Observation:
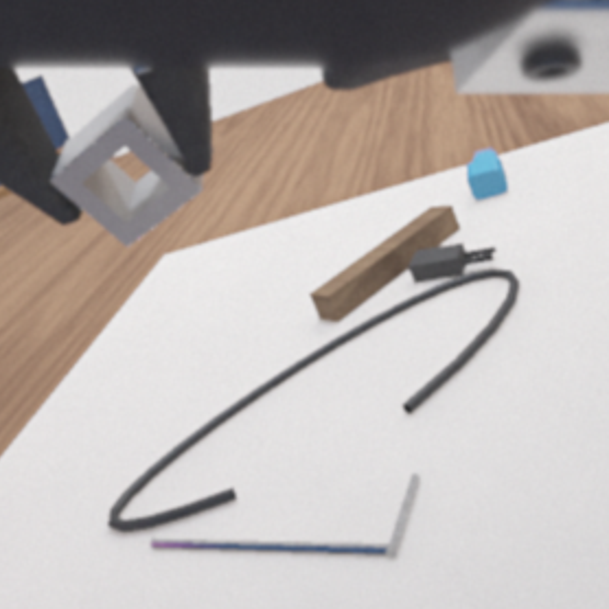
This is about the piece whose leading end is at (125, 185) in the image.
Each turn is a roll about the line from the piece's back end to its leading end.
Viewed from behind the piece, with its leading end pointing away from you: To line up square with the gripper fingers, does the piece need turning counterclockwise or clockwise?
counterclockwise
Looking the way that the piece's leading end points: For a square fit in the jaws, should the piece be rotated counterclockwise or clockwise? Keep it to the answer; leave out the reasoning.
counterclockwise
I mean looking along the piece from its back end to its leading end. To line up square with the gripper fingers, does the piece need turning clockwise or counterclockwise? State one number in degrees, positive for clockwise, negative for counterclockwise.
-17.9
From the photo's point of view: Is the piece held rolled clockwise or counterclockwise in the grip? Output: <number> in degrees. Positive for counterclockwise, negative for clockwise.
17.9
